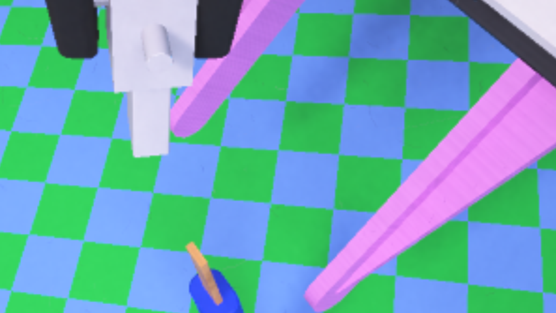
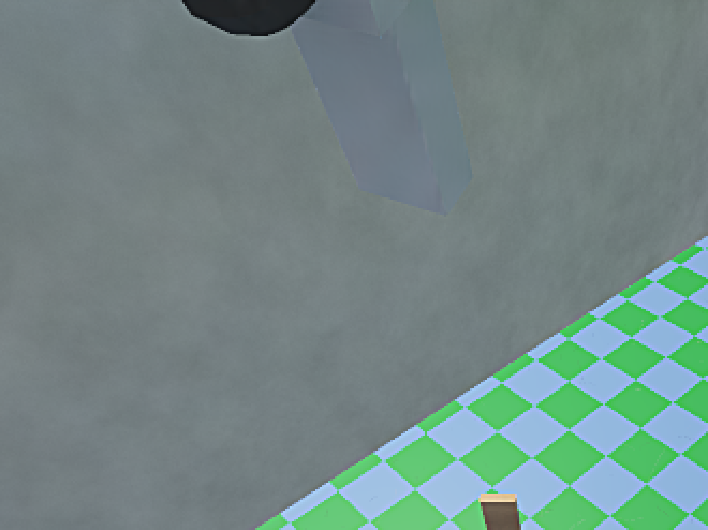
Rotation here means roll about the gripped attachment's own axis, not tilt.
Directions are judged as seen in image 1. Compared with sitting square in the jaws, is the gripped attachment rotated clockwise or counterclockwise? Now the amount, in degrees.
Counterclockwise, 7°

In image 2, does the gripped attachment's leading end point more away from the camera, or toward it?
Away

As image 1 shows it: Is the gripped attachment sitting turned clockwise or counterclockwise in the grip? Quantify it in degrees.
Counterclockwise, 7°
